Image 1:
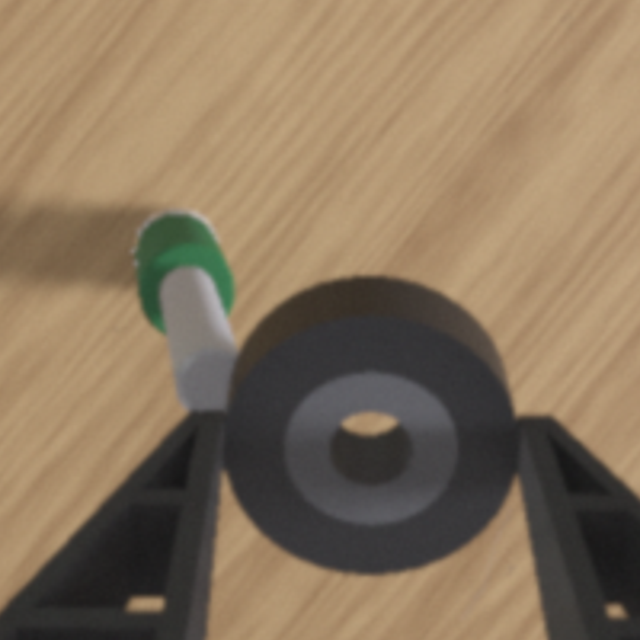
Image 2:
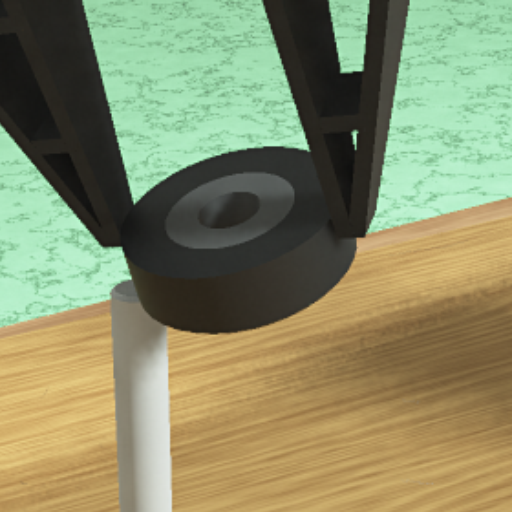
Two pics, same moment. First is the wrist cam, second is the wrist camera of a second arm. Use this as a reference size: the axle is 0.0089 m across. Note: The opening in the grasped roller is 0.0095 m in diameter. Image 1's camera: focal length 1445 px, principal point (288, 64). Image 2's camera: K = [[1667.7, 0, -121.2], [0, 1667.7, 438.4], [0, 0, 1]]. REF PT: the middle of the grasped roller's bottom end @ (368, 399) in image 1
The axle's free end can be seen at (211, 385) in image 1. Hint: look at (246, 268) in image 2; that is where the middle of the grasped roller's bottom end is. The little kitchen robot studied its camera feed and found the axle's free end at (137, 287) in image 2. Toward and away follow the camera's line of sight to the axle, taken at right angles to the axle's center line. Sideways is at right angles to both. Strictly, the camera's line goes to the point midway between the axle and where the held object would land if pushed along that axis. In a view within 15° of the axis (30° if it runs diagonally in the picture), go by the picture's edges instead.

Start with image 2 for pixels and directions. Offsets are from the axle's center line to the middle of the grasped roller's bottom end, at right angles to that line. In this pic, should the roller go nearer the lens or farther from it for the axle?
Farther
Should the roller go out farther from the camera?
Yes
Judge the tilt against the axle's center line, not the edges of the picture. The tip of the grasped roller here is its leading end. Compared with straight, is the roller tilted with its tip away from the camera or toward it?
It's tilted with its tip away from the camera.
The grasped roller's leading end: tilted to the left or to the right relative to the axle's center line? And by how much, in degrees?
right, 13°
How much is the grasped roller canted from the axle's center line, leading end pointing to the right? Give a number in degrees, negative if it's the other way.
13
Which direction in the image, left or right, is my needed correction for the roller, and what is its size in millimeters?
Left, 16.7 mm
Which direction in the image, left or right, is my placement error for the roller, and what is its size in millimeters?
Right, 16.7 mm
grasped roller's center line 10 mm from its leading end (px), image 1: (370, 445)
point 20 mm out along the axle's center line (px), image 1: (224, 431)
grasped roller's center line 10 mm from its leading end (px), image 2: (230, 214)
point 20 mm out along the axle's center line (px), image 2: (133, 167)
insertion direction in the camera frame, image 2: [0.10, 0.89, 0.45]
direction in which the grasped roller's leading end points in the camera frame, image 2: [0.36, 0.74, 0.57]
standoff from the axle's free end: 0.0056 m
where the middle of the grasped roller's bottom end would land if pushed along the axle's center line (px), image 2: (246, 302)
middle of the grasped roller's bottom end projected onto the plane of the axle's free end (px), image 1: (360, 387)
